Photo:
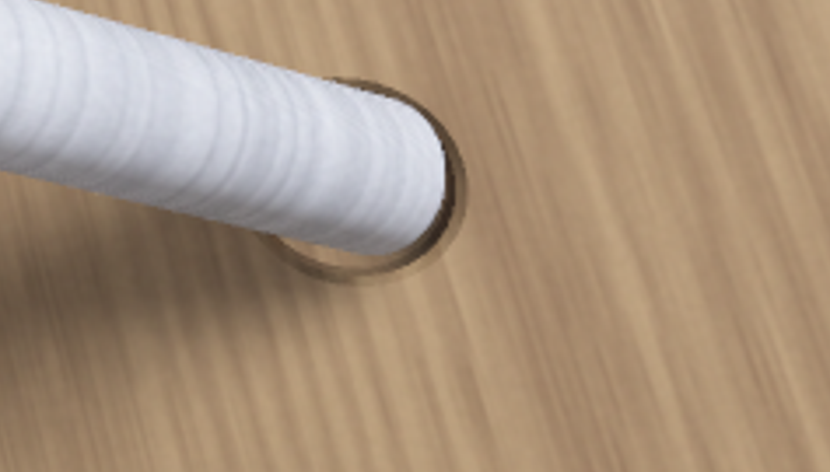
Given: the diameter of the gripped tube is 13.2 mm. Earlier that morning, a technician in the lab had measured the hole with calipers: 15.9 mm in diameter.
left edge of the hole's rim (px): [243, 179]
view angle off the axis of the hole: 2°

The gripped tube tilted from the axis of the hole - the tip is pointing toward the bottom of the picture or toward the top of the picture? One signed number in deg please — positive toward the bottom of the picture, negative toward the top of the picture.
+11

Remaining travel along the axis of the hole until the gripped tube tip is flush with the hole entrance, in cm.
Can't tell exactly from nearly end-on: roughly 0.00 to 1.20 cm. A side view would settle it.
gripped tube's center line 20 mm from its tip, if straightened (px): [379, 180]
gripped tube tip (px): [370, 175]
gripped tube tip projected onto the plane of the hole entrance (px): [368, 174]

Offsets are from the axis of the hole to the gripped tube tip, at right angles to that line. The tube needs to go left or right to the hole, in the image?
Left

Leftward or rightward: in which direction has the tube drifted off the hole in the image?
Rightward
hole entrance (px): [347, 181]

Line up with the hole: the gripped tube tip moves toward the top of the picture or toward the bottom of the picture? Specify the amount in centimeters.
0.06 cm down

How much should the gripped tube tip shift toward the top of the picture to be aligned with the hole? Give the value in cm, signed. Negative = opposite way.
-0.06
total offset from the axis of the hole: 0.18 cm
